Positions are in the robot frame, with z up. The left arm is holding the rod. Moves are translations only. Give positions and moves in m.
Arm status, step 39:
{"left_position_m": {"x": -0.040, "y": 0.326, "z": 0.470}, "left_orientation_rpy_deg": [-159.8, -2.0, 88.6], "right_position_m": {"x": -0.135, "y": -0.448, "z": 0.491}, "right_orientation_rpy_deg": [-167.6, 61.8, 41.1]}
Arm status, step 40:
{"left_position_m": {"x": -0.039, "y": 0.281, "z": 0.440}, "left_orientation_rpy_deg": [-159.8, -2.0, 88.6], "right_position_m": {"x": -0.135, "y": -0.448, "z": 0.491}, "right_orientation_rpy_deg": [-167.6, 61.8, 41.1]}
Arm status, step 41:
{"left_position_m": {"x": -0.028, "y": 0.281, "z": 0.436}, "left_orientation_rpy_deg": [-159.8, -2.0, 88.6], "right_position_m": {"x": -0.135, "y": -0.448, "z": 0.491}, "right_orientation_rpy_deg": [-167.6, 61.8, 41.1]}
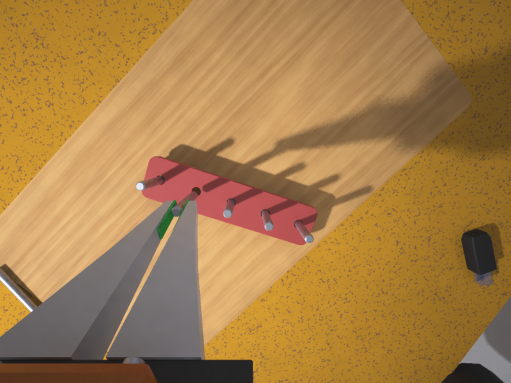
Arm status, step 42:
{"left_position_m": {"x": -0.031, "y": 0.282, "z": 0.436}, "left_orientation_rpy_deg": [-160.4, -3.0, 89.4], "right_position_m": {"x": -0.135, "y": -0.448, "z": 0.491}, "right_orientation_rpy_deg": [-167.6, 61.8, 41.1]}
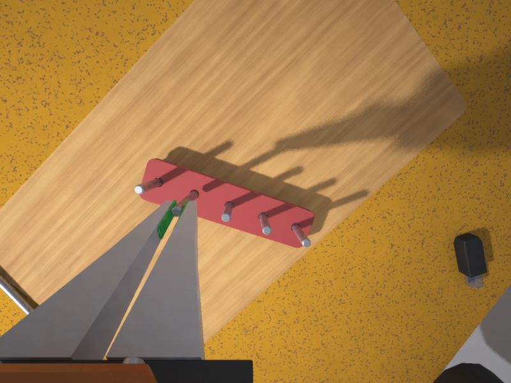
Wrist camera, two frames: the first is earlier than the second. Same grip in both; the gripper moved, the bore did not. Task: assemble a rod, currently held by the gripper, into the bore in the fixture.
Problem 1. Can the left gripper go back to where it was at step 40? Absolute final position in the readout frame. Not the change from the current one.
{"x": -0.039, "y": 0.281, "z": 0.440}
